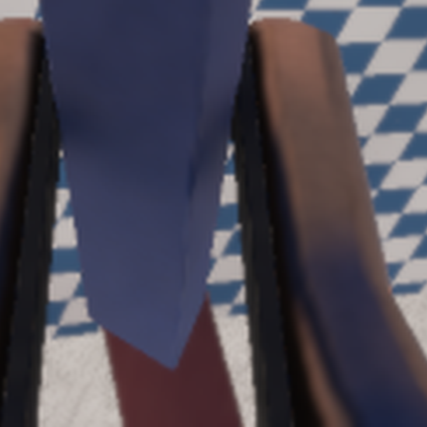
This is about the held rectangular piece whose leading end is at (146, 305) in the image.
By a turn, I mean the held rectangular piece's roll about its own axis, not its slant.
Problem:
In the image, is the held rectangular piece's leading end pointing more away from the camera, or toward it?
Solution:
Away

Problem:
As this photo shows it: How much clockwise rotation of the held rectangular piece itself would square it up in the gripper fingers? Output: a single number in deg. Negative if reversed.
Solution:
-27

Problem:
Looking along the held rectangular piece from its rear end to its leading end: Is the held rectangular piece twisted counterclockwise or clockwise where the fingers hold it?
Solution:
Clockwise
